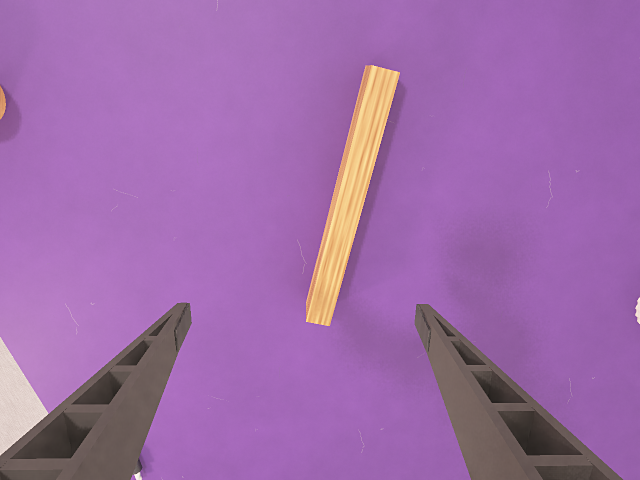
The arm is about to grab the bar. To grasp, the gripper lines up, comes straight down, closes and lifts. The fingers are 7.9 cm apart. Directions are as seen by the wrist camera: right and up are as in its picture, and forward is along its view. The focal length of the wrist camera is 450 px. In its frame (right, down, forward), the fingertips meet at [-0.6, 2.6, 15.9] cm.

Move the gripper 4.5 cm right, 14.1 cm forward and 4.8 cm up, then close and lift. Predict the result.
It's held firmly, and lifts cleanly.

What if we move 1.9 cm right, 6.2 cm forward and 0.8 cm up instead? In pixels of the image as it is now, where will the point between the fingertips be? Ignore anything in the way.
[347, 275]

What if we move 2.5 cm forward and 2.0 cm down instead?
[306, 353]

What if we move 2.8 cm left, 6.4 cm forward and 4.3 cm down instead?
[252, 379]

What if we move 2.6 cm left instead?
[230, 313]

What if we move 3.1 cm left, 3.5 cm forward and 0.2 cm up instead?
[235, 295]

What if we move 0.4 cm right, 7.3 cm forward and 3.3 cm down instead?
[317, 353]

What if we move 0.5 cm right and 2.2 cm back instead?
[319, 325]

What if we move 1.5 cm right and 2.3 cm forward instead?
[343, 304]
